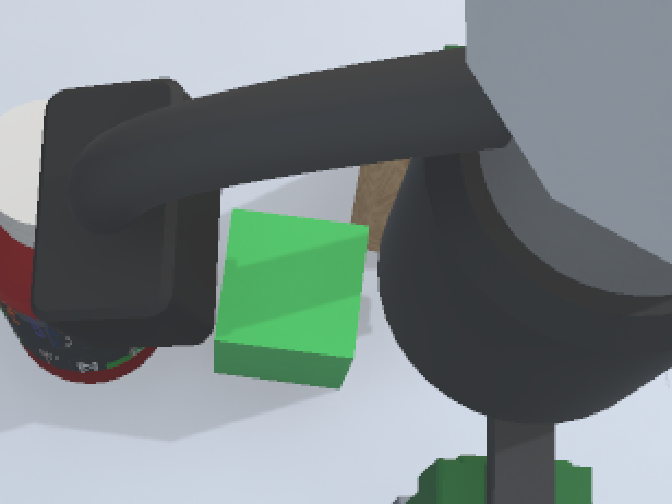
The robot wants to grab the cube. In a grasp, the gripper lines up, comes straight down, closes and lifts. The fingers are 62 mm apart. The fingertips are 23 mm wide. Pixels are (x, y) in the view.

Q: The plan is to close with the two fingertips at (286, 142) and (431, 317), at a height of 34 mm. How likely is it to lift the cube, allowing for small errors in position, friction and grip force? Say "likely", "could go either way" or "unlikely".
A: unlikely
